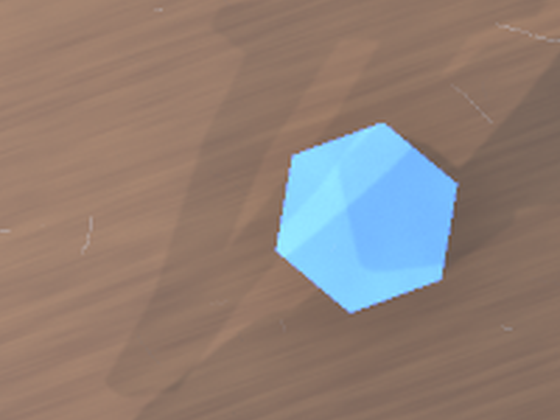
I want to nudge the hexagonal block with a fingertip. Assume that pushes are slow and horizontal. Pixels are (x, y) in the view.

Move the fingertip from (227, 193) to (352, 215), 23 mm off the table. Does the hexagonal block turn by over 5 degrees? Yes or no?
No
